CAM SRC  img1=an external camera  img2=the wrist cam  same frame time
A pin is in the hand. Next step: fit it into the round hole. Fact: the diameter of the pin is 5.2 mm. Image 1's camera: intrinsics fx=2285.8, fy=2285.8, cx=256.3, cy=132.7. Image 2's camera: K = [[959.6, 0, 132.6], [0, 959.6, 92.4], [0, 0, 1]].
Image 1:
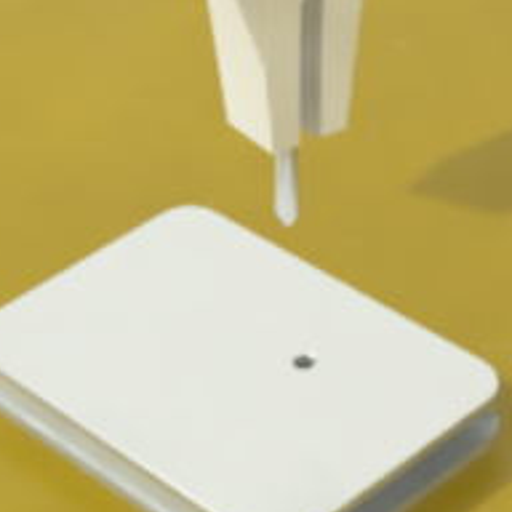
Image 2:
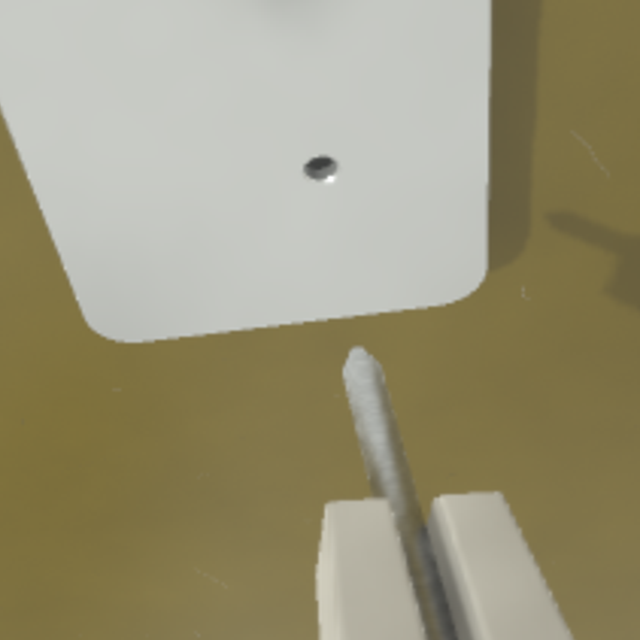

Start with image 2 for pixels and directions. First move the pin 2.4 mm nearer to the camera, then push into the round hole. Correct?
Not yet. That move goes the wrong way. Tilt the pin's tail end 3° to the left, pivoting on its tip. Shift the pin 2.4 mm further from the camera. Then guide it straight in.
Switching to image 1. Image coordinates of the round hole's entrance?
(304, 360)
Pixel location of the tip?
(288, 222)
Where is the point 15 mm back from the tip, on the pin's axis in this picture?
(287, 165)
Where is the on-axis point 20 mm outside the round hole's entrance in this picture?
(300, 291)
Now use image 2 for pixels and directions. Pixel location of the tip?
(357, 351)
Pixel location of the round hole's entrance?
(321, 170)
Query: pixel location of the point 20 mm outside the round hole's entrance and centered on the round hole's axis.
(339, 261)
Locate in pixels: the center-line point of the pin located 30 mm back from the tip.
(415, 574)
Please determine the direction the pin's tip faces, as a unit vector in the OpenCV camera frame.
[-0.03, -0.62, 0.79]
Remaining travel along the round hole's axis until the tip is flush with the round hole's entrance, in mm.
38.1 mm
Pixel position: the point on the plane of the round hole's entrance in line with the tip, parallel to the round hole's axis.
(319, 160)
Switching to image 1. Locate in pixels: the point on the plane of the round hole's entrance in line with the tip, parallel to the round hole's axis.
(296, 356)
